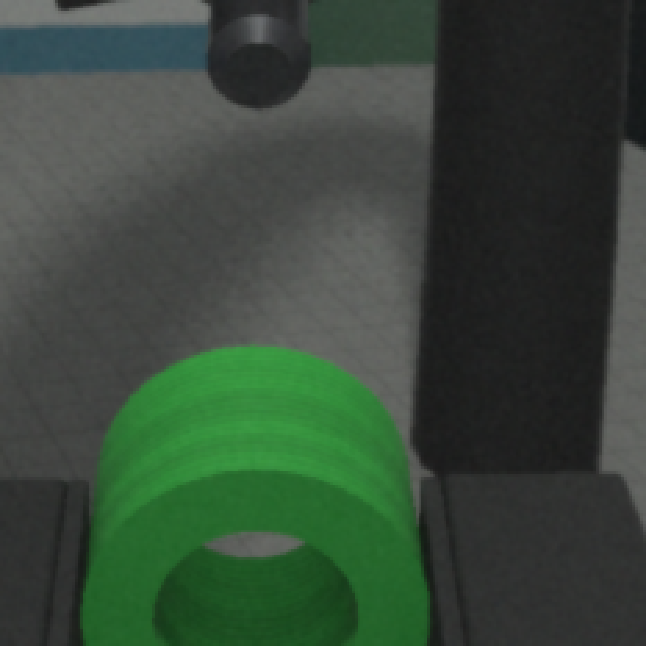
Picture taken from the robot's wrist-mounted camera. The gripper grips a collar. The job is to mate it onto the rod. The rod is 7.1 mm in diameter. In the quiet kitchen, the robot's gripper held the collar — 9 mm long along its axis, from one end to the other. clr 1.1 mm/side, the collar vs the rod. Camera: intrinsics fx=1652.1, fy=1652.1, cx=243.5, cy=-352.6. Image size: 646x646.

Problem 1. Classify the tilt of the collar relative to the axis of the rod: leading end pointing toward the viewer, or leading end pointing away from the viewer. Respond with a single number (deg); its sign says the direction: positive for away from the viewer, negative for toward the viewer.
2

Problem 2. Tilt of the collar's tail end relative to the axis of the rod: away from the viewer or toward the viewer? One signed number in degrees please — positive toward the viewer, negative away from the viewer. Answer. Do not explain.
2

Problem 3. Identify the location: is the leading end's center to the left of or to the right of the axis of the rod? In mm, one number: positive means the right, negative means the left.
0

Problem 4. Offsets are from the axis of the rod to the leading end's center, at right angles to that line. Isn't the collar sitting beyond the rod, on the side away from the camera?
Yes

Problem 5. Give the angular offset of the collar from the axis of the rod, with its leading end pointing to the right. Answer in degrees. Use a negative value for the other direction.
-1
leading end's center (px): [253, 479]
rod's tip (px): [258, 72]
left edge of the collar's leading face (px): [97, 480]
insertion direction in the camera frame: [0.01, -0.26, 0.96]
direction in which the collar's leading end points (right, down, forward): [-0.01, -0.22, 0.97]
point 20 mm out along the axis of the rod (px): [258, 258]
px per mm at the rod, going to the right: 15.0
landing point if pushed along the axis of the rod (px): [254, 158]
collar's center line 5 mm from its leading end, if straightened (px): [252, 557]
